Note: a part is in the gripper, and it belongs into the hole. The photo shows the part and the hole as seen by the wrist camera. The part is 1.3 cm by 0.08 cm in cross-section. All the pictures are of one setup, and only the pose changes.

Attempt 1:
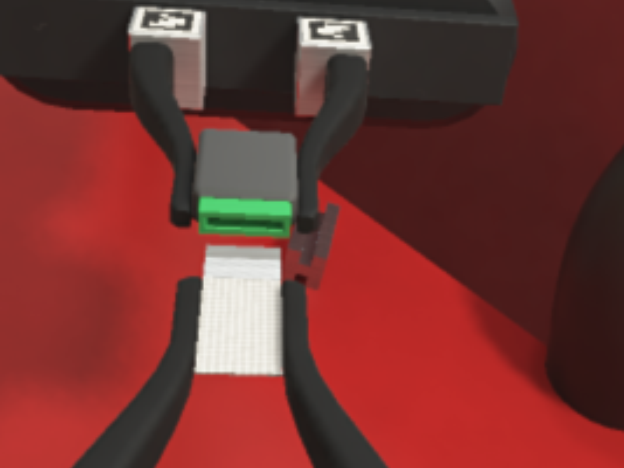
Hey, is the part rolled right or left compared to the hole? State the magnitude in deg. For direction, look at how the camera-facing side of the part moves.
0 degrees
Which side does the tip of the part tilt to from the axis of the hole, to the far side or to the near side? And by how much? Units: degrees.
0 degrees
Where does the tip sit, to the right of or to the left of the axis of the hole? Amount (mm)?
0.0 mm
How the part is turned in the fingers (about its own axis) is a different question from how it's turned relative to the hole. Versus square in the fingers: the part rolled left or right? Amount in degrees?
0 degrees
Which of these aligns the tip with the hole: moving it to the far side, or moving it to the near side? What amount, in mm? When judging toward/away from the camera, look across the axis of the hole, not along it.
0.0 mm
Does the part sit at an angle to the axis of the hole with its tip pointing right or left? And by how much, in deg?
0 degrees
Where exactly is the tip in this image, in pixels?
(243, 248)

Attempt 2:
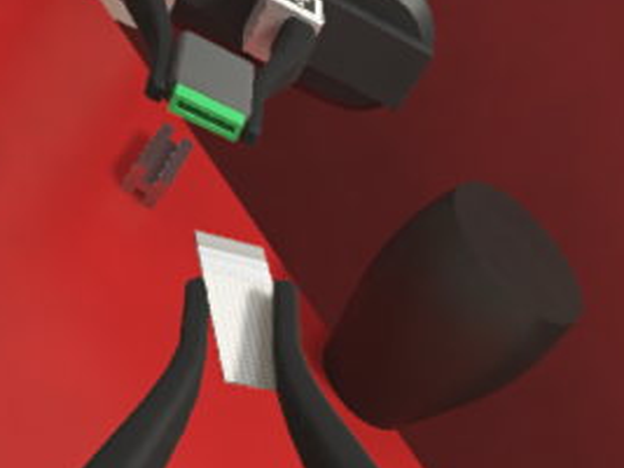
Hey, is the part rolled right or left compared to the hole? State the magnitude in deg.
left, 2 degrees
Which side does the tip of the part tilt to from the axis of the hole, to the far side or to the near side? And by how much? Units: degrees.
near side, 5 degrees
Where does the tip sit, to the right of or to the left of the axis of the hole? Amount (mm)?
right, 7.2 mm
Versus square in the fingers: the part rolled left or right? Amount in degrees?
right, 23 degrees
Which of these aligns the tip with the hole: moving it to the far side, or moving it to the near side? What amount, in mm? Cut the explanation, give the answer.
far side, 9.1 mm
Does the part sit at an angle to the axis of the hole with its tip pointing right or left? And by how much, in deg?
left, 12 degrees
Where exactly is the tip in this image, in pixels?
(228, 241)

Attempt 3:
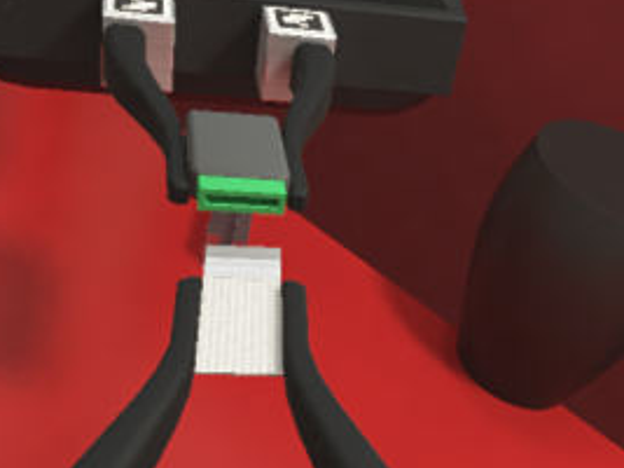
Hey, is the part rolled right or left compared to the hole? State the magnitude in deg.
left, 4 degrees
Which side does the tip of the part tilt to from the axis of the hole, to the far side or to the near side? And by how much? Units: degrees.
far side, 1 degree
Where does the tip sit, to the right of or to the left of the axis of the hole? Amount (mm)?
left, 1.0 mm
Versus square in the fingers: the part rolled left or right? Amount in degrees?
0 degrees
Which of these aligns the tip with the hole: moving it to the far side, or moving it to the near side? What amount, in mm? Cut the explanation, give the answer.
far side, 2.3 mm
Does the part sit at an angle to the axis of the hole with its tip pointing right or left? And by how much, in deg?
right, 5 degrees
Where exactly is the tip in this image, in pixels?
(243, 248)

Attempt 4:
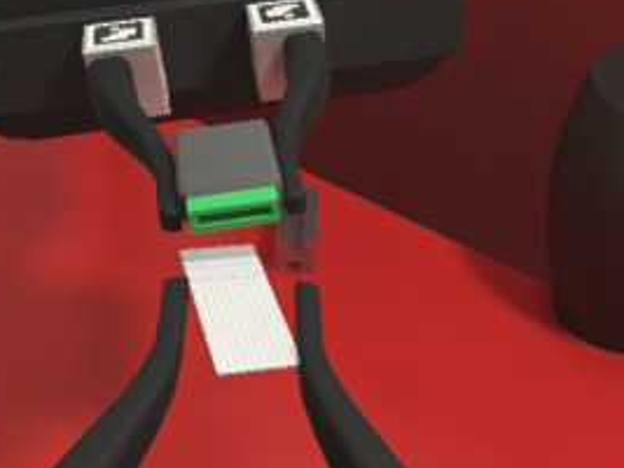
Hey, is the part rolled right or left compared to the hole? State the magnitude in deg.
right, 9 degrees
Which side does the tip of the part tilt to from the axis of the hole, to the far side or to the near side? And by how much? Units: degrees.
0 degrees
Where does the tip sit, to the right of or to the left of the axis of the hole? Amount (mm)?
left, 4.1 mm
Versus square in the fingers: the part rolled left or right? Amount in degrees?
0 degrees
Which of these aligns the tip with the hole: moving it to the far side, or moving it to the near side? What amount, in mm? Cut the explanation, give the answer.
near side, 0.1 mm
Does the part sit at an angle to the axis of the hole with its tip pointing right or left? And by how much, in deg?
left, 7 degrees
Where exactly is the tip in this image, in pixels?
(216, 249)

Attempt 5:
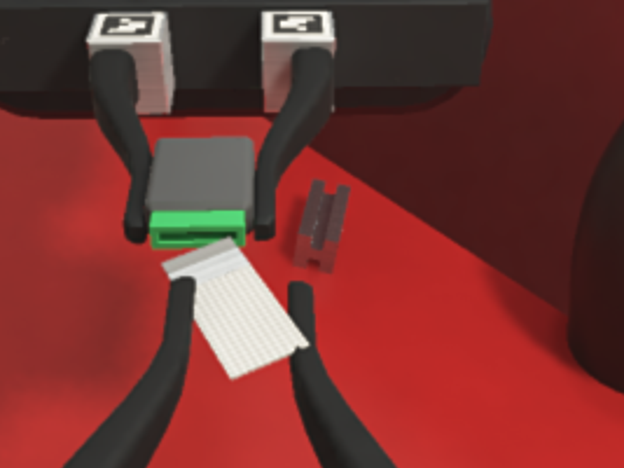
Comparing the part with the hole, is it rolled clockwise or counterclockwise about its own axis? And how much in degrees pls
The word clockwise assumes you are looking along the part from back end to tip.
counterclockwise, 10 degrees
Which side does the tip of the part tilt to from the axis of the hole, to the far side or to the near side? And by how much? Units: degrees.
far side, 6 degrees
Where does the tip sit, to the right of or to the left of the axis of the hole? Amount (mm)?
right, 0.1 mm
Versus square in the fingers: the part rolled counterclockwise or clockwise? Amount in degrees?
counterclockwise, 15 degrees
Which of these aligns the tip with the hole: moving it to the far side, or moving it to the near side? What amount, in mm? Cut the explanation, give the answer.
far side, 0.4 mm
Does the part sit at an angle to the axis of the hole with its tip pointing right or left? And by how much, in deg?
left, 21 degrees
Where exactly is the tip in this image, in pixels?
(196, 251)
